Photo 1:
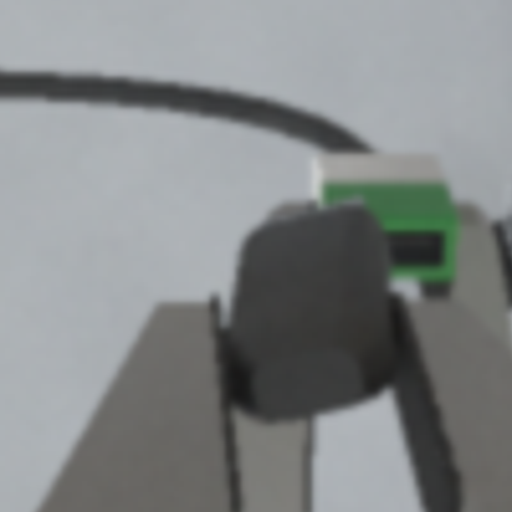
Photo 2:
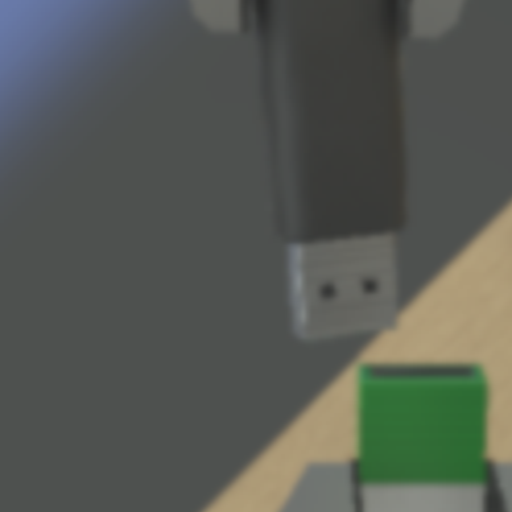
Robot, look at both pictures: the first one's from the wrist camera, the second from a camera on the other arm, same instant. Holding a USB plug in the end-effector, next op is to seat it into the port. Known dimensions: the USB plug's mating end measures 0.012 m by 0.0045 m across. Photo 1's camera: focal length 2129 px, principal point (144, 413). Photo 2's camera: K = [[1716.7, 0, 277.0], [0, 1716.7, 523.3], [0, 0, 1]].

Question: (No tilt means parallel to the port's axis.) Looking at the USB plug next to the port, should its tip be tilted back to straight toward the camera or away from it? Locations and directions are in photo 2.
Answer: Its tip should be tilted back away from the camera.

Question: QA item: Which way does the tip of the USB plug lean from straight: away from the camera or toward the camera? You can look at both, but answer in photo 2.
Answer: The tip leans 3.8° toward the camera.

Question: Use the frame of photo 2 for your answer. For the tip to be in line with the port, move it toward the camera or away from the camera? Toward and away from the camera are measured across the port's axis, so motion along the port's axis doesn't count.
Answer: toward

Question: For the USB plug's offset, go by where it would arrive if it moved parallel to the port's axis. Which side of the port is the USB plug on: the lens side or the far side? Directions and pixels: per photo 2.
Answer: the far side

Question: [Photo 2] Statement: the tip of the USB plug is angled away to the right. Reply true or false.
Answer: true

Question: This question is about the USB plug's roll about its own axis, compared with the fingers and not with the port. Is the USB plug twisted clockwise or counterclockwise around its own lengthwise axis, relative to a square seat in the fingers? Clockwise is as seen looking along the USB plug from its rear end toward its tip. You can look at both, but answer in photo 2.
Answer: counterclockwise

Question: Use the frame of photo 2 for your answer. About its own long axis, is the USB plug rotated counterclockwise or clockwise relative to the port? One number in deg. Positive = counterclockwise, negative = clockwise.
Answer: +15.3
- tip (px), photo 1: (316, 226)
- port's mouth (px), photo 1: (391, 249)
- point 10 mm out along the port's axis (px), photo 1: (399, 280)
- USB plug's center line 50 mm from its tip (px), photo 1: (307, 373)
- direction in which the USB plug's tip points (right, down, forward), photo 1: [0.09, -0.35, 0.93]
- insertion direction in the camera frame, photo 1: [0.02, -0.42, 0.91]
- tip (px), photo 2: (346, 332)
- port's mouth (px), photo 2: (422, 371)
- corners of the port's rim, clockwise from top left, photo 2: (369, 365), (472, 365), (476, 378), (371, 378)
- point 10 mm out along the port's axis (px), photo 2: (425, 290)
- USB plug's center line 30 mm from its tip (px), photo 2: (331, 77)
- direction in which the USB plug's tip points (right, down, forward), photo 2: [0.07, 0.95, 0.32]
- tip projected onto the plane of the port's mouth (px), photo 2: (345, 361)
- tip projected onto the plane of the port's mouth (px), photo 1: (314, 215)

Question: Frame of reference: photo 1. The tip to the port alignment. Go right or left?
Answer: right

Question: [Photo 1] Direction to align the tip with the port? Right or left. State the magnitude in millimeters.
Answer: right, 7.9 mm

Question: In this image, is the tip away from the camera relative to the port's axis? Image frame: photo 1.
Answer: no

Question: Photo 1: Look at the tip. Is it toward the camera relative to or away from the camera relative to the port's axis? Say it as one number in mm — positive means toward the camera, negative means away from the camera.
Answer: +6.1

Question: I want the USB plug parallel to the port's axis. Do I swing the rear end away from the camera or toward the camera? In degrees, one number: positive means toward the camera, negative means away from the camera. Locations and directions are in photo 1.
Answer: -4.9

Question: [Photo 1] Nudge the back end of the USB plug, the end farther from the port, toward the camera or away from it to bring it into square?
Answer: Away from it
